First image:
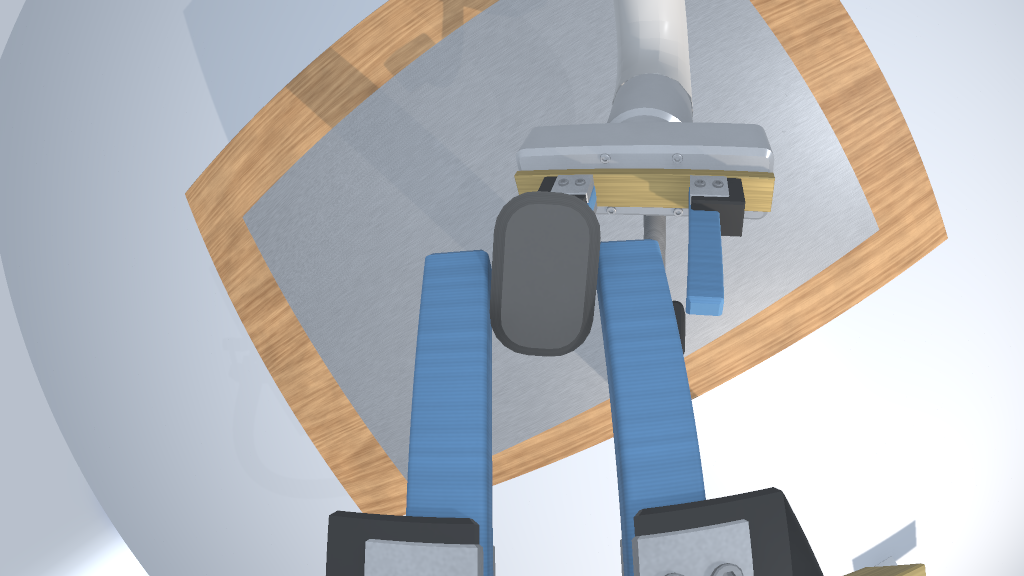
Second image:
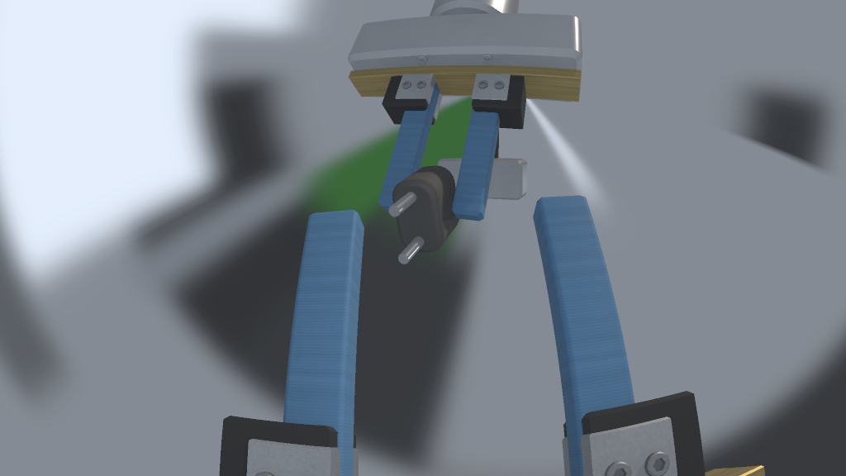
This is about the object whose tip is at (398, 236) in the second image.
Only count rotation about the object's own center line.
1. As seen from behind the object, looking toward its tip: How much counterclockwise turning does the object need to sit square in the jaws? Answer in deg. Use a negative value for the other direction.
+8
